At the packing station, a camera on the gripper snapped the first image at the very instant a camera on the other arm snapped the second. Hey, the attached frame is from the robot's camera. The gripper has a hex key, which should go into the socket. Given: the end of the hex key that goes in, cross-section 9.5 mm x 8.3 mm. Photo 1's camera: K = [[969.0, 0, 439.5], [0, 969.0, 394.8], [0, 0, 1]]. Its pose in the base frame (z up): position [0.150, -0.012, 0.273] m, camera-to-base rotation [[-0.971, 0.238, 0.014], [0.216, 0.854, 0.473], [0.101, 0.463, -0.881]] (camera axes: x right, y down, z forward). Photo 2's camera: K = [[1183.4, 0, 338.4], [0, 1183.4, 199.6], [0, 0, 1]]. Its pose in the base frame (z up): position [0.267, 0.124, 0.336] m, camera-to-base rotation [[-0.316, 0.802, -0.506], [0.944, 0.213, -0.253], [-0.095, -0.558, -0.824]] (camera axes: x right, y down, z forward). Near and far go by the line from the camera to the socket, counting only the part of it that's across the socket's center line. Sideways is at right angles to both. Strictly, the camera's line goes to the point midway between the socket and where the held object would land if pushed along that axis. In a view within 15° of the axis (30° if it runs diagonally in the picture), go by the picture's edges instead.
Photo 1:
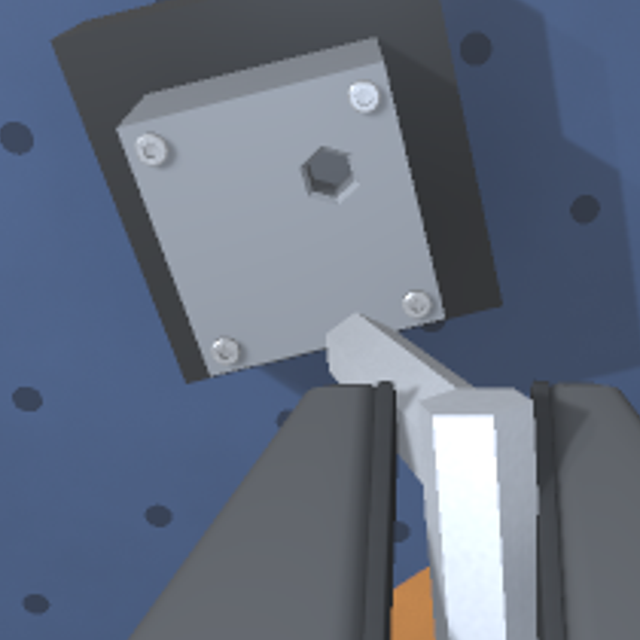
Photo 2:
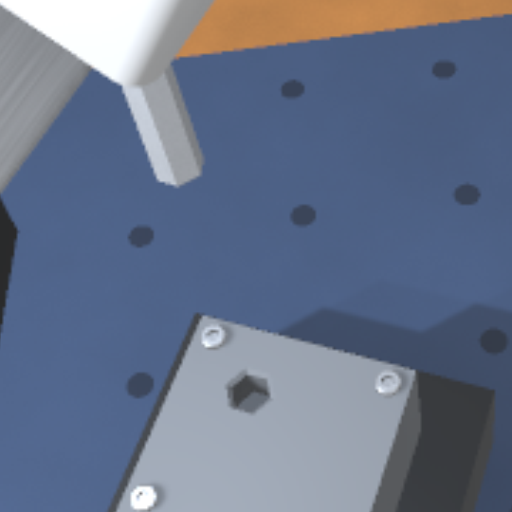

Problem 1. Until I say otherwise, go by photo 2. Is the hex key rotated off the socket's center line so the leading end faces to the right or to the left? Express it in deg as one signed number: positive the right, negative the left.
0
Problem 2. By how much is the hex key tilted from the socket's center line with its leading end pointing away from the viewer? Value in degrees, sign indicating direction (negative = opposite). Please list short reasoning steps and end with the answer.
If it were straight, the hex key would be seen about 38° from end-on
It's seen about 55° from end-on
Its rear end leans 55 - 38 = 17° away from the viewer, so its leading end points toward the viewer
Answer: -17
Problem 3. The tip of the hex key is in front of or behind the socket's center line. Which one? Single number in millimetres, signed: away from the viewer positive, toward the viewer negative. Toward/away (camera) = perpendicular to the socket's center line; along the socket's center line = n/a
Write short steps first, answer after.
Photo 2: leading end at (181, 172), socket at (250, 390)
Photo 1: leading end at (358, 347), socket at (330, 175)
Let g be the gap along the axis, d the offset away from photo 2's camera, and s the offset to the right in photo 2
s ≈ 2.1 mm
In photo 2 it looks 42.4 mm out along the axis: 0.45 g + 0.89 d - 0.01 s = 42.4
In photo 1 it looks 21.5 mm out along the axis: 0.26 g - 0.78 d + 0.57 s = 21.5
Solving: g = 87.8 mm, d = 3.3 mm
Answer: 3.3
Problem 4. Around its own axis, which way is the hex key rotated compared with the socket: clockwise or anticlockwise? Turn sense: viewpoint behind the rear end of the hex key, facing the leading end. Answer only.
Clockwise
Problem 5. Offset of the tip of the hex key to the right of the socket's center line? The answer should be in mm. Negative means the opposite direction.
2.1
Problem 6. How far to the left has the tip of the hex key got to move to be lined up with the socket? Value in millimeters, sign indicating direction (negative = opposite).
2.1
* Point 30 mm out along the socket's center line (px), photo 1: (330, 219)
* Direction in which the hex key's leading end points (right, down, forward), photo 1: [-0.28, -0.23, 0.93]
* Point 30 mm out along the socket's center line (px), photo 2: (229, 334)
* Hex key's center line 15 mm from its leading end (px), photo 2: (158, 107)
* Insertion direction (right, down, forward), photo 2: [0.10, 0.56, 0.82]
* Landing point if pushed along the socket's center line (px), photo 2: (254, 377)
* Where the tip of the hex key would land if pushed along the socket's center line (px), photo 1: (346, 170)
